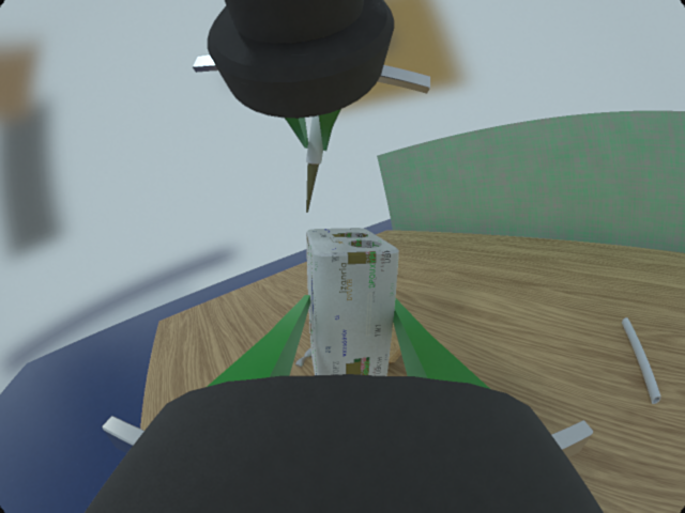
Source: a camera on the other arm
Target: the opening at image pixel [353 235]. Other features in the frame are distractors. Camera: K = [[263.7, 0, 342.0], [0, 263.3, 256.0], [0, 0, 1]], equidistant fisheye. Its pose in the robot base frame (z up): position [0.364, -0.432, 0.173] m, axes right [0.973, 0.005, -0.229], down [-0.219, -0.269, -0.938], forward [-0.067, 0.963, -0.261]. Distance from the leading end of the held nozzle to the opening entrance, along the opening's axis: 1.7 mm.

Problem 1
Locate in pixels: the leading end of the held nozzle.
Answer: [307, 212]

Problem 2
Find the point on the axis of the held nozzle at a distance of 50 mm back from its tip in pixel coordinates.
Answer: [313, 162]

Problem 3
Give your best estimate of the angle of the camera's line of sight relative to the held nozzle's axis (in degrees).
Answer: 69°

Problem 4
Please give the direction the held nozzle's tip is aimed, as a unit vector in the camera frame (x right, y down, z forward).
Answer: [-0.16, 0.86, 0.49]

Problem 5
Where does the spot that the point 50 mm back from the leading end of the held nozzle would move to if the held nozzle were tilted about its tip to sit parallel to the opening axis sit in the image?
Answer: [306, 161]

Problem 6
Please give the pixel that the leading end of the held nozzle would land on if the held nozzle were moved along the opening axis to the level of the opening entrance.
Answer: [307, 214]

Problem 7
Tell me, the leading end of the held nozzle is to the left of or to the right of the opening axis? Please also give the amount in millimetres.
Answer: Left, 34 mm

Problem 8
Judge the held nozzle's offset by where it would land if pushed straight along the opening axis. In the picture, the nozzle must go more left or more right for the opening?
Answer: More right

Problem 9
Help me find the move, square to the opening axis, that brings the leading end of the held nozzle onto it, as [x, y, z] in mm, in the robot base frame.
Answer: [40.3, -107.4, -9.8]

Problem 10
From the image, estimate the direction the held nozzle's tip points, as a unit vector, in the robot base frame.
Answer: [-0.38, 0.24, -0.89]

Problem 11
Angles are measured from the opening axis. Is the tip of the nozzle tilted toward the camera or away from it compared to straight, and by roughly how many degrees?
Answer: Away from the camera, 14°

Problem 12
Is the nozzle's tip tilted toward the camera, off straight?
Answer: No.

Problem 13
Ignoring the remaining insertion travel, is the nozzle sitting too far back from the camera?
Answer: Yes.

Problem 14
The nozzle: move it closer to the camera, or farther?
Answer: Closer

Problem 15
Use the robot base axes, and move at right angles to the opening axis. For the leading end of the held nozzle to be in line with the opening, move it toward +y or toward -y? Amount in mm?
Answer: Can't tell exactly from this view: somewhere between 109 mm -y and 96 mm -y. I'd look again from closer, or from another side.

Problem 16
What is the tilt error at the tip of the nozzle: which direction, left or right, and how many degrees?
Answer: Left, 8°

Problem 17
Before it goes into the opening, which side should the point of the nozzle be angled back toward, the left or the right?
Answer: It should be angled back toward the right.

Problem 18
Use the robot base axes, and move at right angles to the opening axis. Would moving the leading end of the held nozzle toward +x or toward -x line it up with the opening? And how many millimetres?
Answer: +x, 40 mm

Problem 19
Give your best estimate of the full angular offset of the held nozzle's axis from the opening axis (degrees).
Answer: 16°
